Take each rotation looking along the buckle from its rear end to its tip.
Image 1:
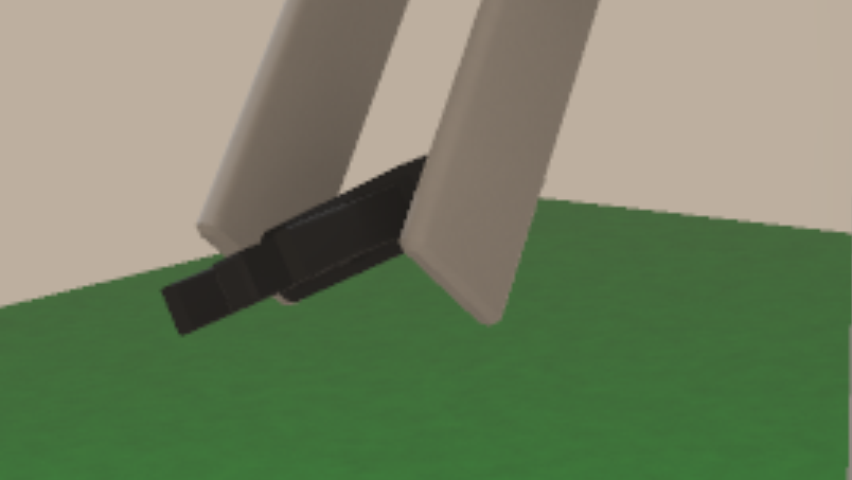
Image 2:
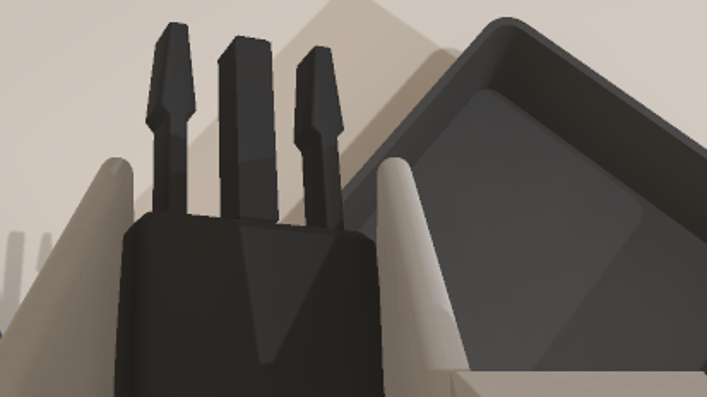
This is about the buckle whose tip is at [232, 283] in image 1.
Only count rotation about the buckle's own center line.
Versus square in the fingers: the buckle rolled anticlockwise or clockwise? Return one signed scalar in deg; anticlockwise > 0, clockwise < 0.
-24
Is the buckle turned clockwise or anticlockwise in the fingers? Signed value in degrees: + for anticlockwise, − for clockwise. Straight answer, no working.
-24
